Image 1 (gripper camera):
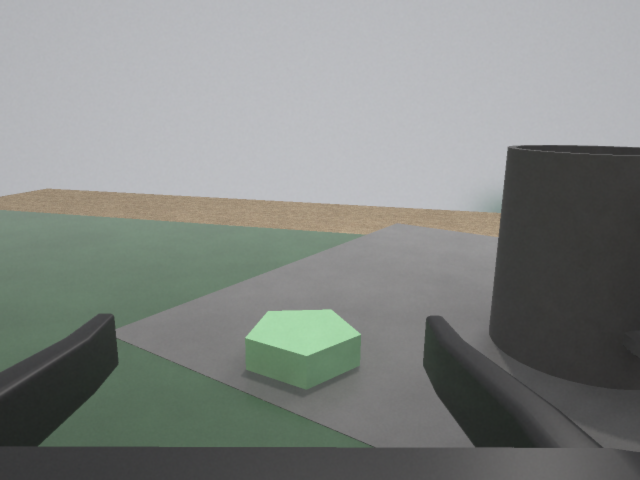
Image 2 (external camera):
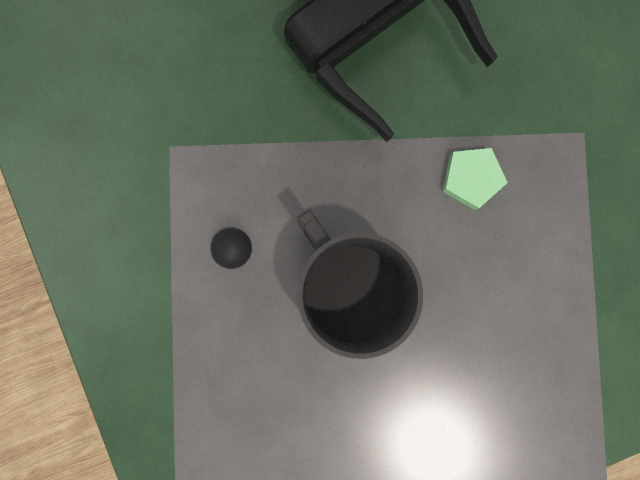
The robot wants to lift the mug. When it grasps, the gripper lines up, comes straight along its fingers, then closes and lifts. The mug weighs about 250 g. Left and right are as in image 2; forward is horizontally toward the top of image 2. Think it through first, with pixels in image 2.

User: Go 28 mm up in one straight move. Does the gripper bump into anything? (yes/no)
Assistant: Path of the gripper's tip: (441, 99) to (448, 89)
Height above the table: 39 mm to 67 mm
Nothing is in the way.
Answer: no
